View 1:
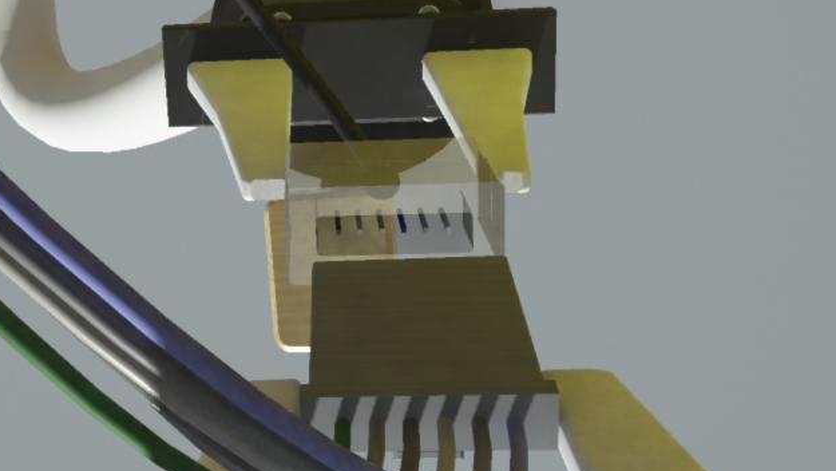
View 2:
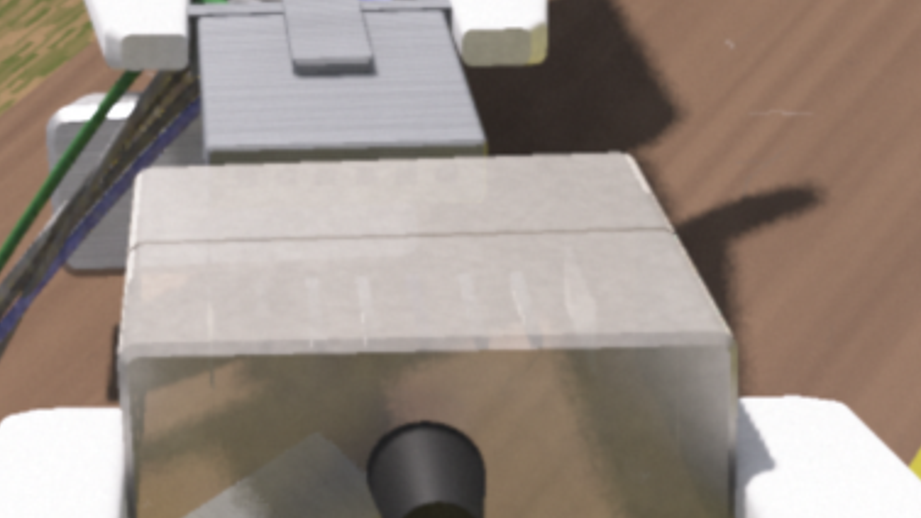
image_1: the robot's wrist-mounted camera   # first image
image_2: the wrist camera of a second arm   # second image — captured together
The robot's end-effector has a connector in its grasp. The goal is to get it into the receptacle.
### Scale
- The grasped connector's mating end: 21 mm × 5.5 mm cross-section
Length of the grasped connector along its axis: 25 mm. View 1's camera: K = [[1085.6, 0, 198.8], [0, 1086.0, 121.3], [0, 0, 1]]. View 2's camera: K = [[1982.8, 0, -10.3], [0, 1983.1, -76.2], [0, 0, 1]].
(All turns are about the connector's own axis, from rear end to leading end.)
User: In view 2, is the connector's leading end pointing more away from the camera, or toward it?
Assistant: toward
